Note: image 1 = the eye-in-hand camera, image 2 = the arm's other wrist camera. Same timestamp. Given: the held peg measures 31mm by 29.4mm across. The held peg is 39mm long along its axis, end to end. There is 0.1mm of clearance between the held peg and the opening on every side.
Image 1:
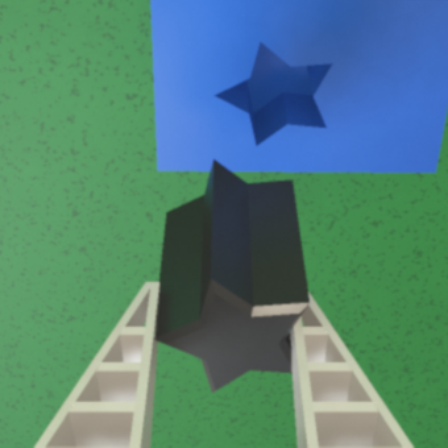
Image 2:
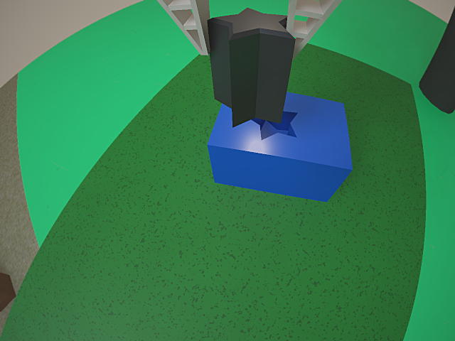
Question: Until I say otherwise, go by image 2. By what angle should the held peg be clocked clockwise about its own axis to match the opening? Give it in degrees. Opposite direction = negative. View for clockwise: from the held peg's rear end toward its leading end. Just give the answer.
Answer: 1
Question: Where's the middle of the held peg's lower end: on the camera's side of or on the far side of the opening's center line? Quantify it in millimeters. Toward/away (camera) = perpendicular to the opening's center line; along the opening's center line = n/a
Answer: 16 mm to the camera's side
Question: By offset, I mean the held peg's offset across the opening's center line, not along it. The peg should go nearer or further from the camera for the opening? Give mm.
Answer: Further, 16 mm.
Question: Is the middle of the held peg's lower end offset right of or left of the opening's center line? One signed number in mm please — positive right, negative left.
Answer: -12
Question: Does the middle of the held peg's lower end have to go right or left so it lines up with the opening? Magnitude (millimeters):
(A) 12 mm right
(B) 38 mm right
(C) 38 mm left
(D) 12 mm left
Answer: A
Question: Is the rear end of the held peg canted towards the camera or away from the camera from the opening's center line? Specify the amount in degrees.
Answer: 0°
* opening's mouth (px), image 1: (278,96)
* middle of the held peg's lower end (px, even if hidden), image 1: (235,208)
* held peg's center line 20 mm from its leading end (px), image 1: (236,270)
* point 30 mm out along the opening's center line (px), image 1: (287,166)
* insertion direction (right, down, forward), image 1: [0.00, -0.46, 0.89]
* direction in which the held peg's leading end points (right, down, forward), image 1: [0.00, -0.46, 0.89]
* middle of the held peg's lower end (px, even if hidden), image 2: (251,105)
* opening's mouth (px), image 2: (274,120)
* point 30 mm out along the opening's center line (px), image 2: (281,76)
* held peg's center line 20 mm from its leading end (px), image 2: (253,66)
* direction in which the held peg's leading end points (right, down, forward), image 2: [0.04, 0.52, 0.85]
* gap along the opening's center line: 24 mm
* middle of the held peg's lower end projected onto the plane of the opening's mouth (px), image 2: (249,140)
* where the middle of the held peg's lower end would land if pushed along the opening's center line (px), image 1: (233,149)
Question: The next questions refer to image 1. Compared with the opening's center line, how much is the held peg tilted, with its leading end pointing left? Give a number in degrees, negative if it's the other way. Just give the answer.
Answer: 0
